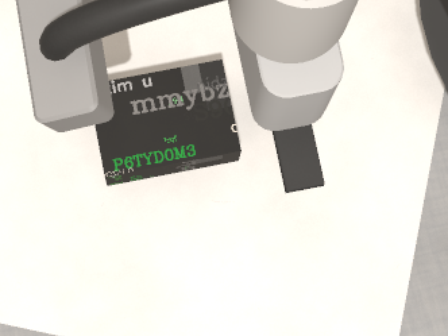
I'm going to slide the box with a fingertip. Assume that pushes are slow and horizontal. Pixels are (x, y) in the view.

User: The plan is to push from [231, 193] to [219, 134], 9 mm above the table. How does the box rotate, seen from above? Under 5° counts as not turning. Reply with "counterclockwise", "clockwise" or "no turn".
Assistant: counterclockwise
